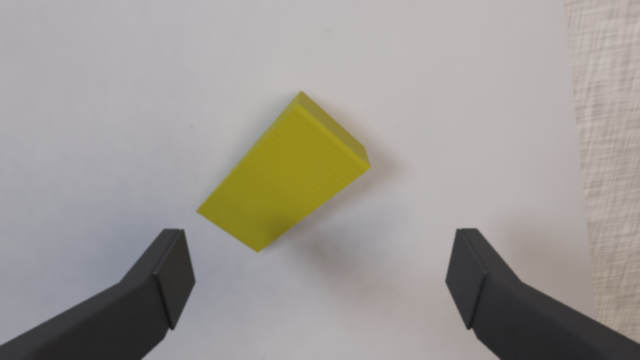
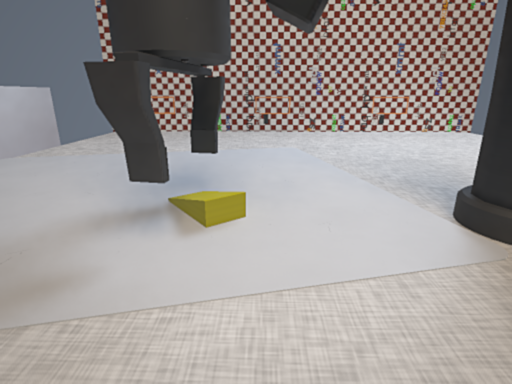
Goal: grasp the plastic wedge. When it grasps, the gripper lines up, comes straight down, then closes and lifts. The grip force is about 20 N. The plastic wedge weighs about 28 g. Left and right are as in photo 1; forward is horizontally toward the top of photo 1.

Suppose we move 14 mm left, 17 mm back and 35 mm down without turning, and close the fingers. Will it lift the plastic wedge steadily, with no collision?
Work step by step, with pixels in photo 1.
Open fingertips: (191, 236) and (386, 235)
Their height above the table: 8 mm
Way in: clear.
The fingers overlap it by 3 mm from their tips.
They meet a corner or a slope.
That's too steep for friction to hold.
Answer: No
